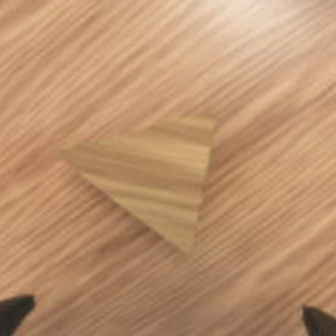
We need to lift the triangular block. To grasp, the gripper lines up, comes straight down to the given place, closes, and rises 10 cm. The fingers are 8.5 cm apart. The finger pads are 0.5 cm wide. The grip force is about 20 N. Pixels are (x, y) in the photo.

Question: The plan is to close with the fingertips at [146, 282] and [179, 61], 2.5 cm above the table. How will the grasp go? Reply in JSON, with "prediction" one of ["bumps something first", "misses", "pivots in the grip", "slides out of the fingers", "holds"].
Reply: {"prediction": "holds"}
